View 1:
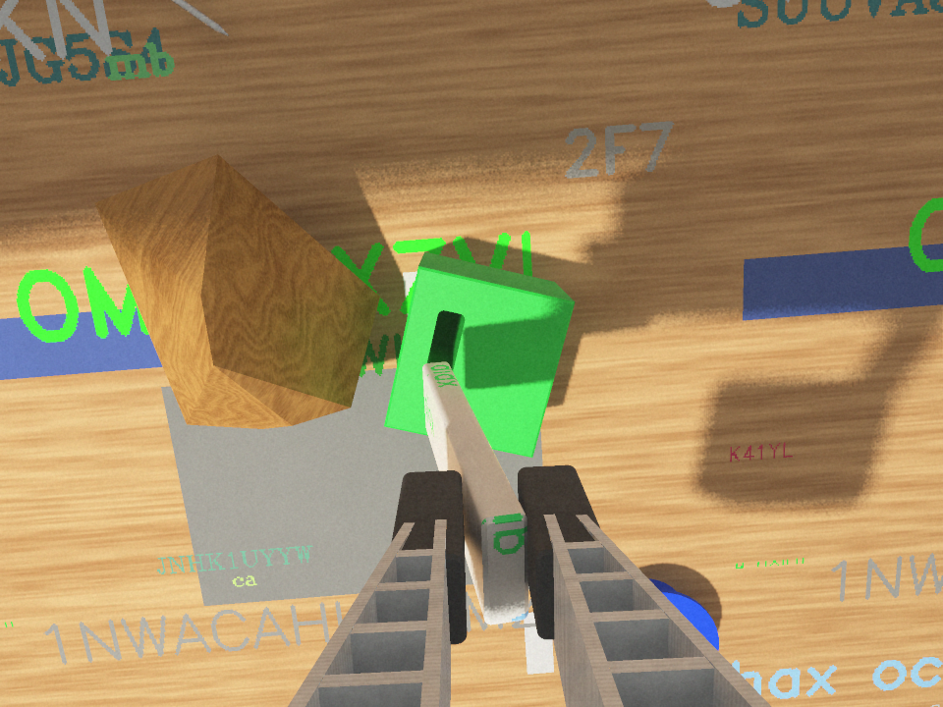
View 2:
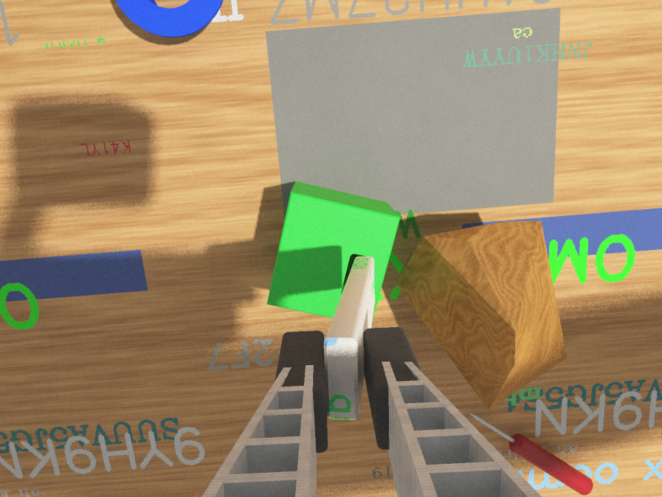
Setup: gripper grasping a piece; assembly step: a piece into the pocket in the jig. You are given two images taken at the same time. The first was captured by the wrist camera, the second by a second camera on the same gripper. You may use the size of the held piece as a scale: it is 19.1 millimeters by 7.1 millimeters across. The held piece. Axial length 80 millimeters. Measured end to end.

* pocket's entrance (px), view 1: (445, 344)
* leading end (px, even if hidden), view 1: (437, 396)
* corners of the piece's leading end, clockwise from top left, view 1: (424, 365), (446, 363), (449, 426), (428, 428)
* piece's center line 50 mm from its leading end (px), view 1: (471, 483)
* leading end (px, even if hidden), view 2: (364, 280)
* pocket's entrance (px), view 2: (354, 276)
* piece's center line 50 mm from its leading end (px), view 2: (353, 329)
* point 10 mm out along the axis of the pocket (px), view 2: (356, 284)
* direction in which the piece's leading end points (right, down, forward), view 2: [0.14, -0.20, 0.97]
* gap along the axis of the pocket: 0.0281 m
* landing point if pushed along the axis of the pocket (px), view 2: (358, 260)
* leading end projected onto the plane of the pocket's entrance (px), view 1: (439, 368)

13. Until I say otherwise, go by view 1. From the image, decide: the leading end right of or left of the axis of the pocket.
left

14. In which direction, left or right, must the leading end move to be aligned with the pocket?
right

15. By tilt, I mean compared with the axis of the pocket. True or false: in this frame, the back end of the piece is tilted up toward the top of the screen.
False

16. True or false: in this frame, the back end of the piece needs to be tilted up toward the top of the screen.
True

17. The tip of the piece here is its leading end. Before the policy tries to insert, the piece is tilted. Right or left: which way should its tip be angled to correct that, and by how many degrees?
Right, 9 degrees

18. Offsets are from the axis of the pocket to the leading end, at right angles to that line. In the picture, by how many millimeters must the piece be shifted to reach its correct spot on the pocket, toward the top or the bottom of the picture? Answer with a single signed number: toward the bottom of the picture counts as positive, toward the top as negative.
-7.3 mm

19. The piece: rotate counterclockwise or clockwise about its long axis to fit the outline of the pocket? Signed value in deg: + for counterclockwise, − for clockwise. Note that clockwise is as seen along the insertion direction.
-15

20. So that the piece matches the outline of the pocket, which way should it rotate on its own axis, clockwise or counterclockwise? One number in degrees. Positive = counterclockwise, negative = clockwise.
-15

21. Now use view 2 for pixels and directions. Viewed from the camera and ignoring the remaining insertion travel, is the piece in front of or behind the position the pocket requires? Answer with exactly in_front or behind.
in_front

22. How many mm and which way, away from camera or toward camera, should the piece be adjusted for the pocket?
6.6 mm away from the camera.
